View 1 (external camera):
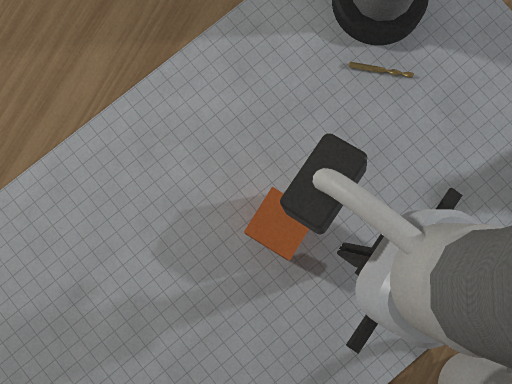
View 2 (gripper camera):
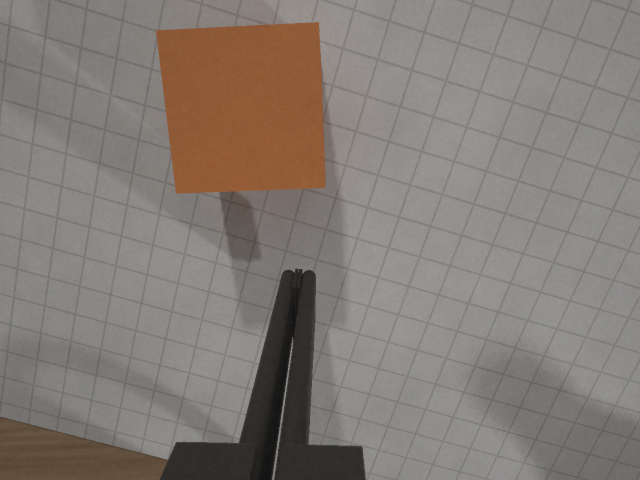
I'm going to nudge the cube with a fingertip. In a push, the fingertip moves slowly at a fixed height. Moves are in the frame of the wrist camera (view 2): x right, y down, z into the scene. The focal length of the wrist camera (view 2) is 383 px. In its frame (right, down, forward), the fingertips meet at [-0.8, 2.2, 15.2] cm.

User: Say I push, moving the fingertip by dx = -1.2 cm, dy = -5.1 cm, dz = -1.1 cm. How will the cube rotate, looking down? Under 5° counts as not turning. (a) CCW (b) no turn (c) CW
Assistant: b

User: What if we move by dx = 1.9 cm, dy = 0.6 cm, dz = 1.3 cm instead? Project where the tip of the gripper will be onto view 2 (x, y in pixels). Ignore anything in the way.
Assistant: [343, 303]

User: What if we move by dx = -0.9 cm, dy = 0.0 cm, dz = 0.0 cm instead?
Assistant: [276, 294]

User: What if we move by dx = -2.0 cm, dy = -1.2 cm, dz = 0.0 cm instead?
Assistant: [249, 264]

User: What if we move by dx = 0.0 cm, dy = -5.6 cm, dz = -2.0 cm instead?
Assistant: [296, 141]

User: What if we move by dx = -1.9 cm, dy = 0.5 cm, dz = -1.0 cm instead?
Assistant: [246, 312]

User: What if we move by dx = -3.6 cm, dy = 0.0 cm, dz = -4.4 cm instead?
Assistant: [164, 317]

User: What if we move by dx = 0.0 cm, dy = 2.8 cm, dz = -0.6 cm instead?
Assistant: [298, 369]
